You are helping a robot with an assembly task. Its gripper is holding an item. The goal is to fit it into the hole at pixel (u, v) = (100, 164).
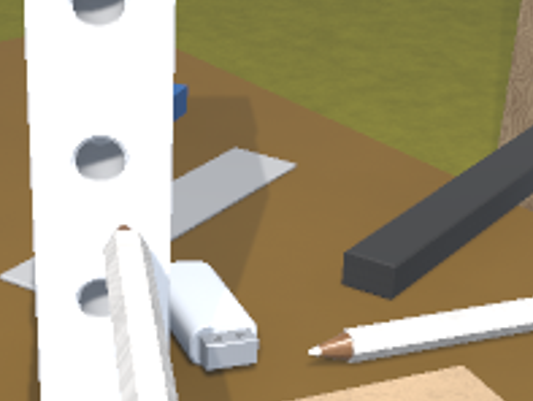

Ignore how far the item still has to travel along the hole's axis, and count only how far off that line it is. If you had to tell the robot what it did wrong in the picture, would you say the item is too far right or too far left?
I'd say it's too far right.

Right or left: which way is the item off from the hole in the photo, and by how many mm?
Right, 4.0 mm

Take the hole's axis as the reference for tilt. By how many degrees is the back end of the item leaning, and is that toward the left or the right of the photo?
3°, toward the right.

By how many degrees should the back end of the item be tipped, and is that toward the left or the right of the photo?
3°, toward the left.

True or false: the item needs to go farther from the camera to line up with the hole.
False

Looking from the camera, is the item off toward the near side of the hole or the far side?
Far side
